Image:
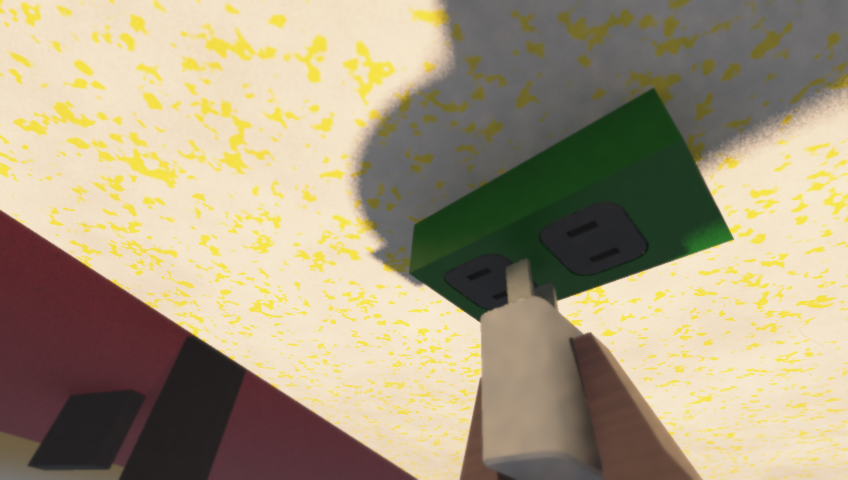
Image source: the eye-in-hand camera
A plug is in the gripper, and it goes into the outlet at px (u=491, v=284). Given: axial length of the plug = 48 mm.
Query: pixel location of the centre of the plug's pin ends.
[530, 275]
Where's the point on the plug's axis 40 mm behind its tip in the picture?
[549, 431]
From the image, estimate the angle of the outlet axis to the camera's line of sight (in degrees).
55°
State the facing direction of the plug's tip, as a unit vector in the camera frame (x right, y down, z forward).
[0.07, -0.75, 0.66]
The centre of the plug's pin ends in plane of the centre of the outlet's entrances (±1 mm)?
no
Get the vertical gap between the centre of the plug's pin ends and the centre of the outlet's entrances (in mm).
3.2 mm
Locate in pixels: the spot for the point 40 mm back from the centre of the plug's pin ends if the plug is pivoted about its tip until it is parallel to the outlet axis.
[550, 432]
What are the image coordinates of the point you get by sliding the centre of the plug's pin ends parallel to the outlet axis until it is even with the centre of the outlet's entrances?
[529, 265]
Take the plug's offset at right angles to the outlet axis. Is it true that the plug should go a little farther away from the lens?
Yes
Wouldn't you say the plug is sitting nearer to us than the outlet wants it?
Yes
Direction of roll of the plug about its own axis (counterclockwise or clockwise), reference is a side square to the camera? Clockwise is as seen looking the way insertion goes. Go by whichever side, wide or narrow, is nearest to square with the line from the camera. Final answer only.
counterclockwise
